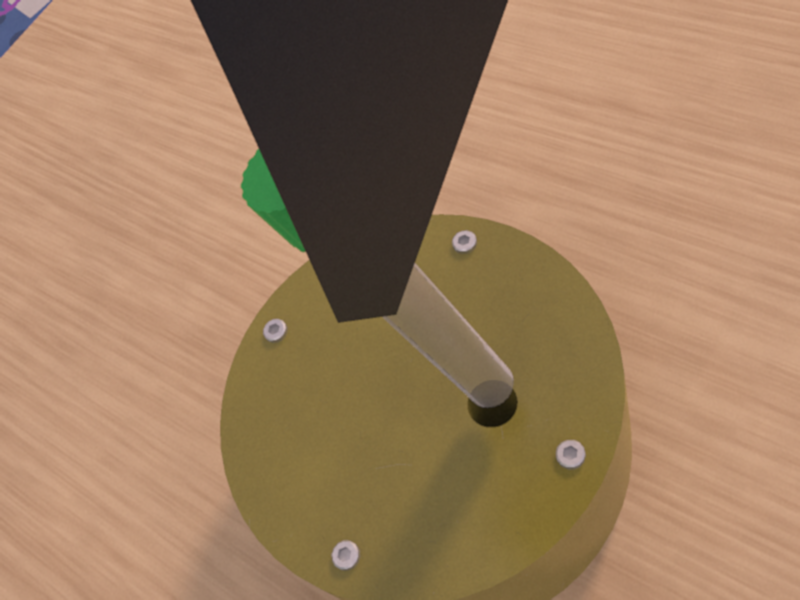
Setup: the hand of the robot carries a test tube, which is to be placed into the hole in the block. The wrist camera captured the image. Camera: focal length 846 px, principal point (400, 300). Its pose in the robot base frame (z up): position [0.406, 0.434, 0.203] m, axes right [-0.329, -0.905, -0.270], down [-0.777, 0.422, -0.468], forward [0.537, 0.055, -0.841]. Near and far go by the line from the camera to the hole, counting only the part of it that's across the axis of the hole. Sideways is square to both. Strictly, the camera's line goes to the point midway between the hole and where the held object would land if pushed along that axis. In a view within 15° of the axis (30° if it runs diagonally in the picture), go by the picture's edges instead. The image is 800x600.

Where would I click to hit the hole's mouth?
(492, 403)
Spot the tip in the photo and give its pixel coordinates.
(491, 385)
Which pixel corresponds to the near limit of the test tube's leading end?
(500, 403)
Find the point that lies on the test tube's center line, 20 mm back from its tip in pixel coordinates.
(455, 348)
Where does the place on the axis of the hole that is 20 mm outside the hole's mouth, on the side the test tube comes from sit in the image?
(473, 365)
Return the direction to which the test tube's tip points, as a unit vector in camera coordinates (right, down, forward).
[0.42, 0.42, 0.80]
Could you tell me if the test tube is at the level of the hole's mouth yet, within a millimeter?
No
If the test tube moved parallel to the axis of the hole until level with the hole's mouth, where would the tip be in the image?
(499, 401)
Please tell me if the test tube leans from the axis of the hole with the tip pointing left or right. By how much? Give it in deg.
9° right
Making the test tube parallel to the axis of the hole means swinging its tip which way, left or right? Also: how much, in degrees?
9° left
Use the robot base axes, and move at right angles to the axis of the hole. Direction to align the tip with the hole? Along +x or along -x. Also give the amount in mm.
0 mm
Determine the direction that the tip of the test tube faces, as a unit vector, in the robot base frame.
[-0.03, -0.16, -0.99]
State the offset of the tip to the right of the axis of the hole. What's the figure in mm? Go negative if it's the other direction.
1
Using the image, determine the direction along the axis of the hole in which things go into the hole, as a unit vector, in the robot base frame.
[0.00, 0.00, -1.00]
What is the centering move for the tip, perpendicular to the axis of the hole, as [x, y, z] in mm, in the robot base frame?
[0.3, 1.5, 0.0]
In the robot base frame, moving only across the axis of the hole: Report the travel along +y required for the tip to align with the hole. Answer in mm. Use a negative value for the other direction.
1
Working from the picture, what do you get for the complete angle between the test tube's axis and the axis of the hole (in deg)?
9
